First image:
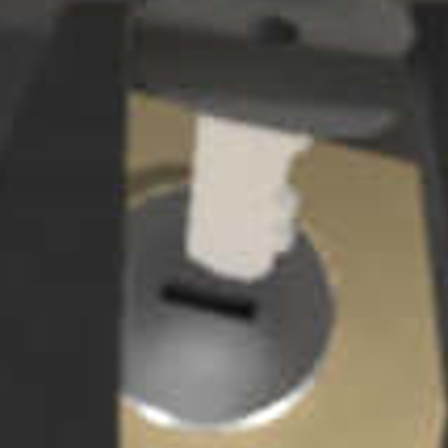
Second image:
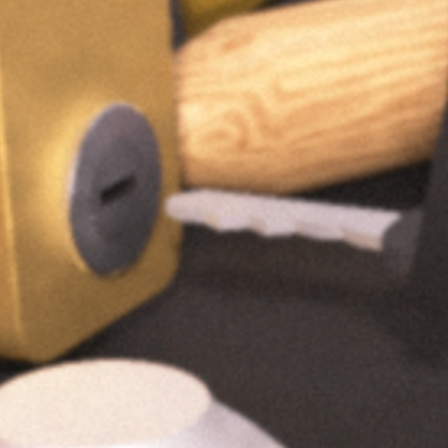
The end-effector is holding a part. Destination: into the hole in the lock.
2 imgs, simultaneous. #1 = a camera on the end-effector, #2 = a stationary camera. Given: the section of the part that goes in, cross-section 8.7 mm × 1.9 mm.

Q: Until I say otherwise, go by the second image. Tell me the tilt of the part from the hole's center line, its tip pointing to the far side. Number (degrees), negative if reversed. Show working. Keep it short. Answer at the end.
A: Tip at (170, 204)
30 mm back along its center line: (375, 230)
If it were straight, that would be at (370, 230)
The difference has a component of 4.7 px to the far side
At about 3.24 px/mm, that's 4.7 / 3.24 = 1.5 mm
Its back end leans asin(1.5 / 30) = 3° that way, so its tip points to the near side
Final answer: -3
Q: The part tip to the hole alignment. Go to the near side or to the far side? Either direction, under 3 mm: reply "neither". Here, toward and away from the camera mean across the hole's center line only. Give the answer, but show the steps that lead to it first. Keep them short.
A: The second image: tip at (170, 204), hole at (118, 190)
The first image: tip at (236, 266), hole at (208, 300)
Let g be the gap along the axis, d the offset away from the second image's camera, and s the offset downward in the second image
s ≈ 1.1 mm
In the second image it looks 7.4 mm out along the axis: 0.85 g + 0.52 d = 7.4
In the first image it looks 1.7 mm across the axis (right is positive): -0.94 d + 0.35 s = 1.7
Solving: g = 9.6 mm, d = -1.4 mm
Final answer: neither
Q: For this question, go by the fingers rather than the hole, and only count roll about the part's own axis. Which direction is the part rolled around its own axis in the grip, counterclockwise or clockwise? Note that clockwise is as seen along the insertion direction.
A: clockwise
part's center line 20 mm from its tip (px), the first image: (250, 178)
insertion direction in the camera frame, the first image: [-0.07, 0.41, 0.91]
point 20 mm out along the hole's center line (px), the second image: (244, 205)
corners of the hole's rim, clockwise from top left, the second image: (99, 191), (135, 172), (136, 188), (101, 208)
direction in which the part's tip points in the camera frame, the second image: [-0.87, -0.15, 0.47]
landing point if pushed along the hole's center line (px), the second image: (112, 197)
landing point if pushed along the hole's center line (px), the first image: (227, 299)
